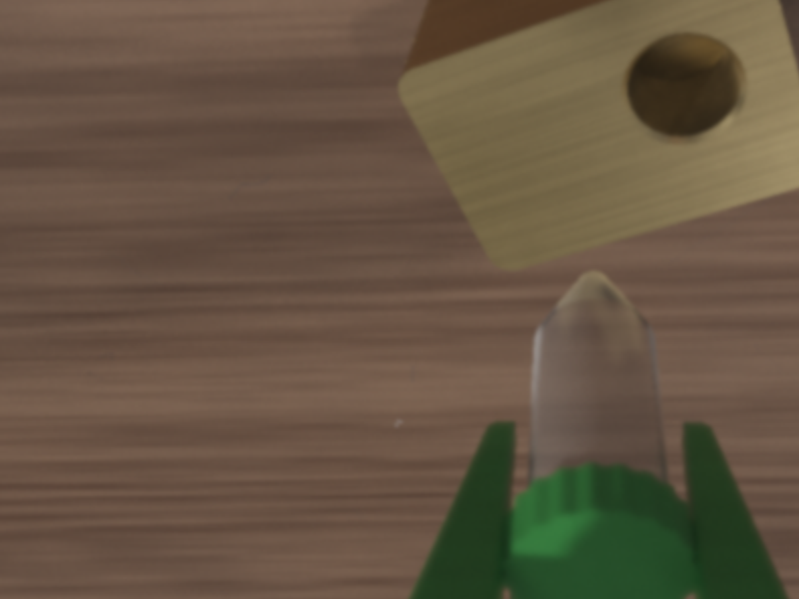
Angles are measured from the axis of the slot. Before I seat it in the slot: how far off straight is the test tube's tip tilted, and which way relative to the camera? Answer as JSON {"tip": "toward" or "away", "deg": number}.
{"tip": "away", "deg": 3}

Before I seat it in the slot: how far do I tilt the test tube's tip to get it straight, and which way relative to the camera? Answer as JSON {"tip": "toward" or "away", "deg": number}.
{"tip": "toward", "deg": 3}

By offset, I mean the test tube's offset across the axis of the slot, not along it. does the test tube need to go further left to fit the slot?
no

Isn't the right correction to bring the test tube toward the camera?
Yes

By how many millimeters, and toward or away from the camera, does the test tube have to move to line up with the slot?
5.8 mm toward the camera.
